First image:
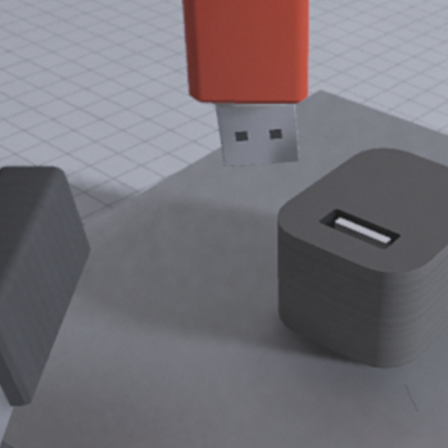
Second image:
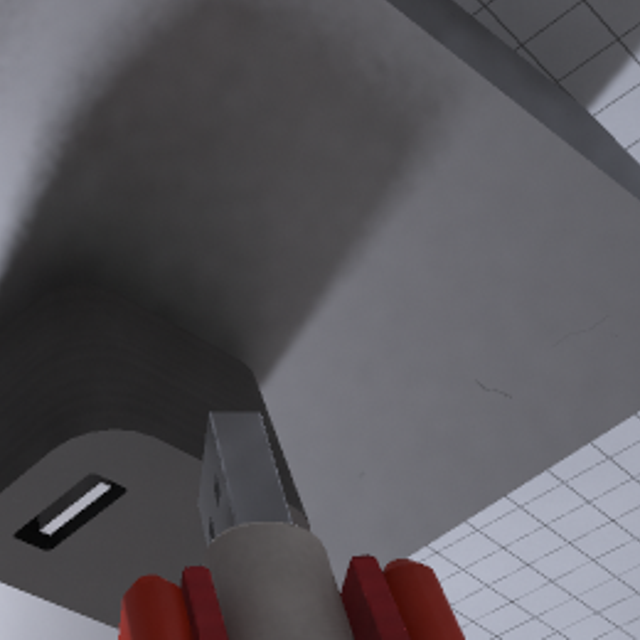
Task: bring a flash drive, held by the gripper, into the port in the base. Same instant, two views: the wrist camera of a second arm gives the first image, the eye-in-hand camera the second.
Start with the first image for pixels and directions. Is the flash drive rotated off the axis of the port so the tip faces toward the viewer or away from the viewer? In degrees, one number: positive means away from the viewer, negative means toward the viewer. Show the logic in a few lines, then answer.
Tip at (262, 157)
10 mm back along its center line: (255, 103)
If it were straight, that would be at (260, 101)
The difference has a component of 2.5 px toward the viewer
At about 2.95 px/mm, that's 2.5 / 2.95 = 0.8 mm
Its rear end leans asin(0.8 / 10) = 5° that way, so its tip points away from the viewer
Answer: 5
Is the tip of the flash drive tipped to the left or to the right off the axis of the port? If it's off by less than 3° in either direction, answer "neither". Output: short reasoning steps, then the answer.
Tip at (262, 157)
10 mm back along its center line: (255, 103)
If it were straight, that would be at (260, 101)
The difference has a component of 4.8 px to the left
At about 6.54 px/mm, that's 4.8 / 6.54 = 0.7 mm
Its rear end leans asin(0.7 / 10) = 4° that way, so its tip points to the right
Answer: right
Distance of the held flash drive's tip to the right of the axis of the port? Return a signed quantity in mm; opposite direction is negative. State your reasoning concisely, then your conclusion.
Tip at (262, 157), port at (359, 228)
Gap along the axis ≈ 5.4 mm
Pushed straight in, it lands at (262, 185)
Its miss has a component of 97.7 px to the left
Scale that way ≈ 6.25 px/mm
Offset = 97.7 / 6.25 = 15.6 mm
Answer: -15.6
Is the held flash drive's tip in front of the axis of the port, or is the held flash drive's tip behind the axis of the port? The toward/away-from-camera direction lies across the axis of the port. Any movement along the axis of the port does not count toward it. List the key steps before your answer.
The first image: tip at (262, 157), port at (359, 228)
The second image: tip at (227, 458), port at (69, 513)
Let g be the gap along the axis, d the offset away from the first image's camera, and s the offset to the right in the first image
s ≈ -15.6 mm
In the first image it looks 10.7 mm out along the axis: 0.83 g + 0.56 d + 0.04 s = 10.7
In the second image it looks 14.8 mm across the axis (right is positive): 0.98 d - 0.19 s = 14.8
Solving: g = 5.5 mm, d = 12.1 mm
Answer: behind
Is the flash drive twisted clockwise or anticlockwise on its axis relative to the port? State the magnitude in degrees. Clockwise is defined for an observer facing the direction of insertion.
anticlockwise, 39°
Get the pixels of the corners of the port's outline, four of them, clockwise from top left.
(317, 222), (336, 208), (402, 235), (384, 250)
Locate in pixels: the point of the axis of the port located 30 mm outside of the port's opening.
(369, 49)
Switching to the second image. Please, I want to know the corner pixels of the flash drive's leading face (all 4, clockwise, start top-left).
(208, 409), (260, 409), (246, 503), (197, 503)
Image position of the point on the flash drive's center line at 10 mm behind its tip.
(252, 557)
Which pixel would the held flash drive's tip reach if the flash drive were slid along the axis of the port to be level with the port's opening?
(212, 408)
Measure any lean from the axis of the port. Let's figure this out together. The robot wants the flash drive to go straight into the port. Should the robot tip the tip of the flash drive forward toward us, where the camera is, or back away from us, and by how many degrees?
Forward toward us, 5 degrees.
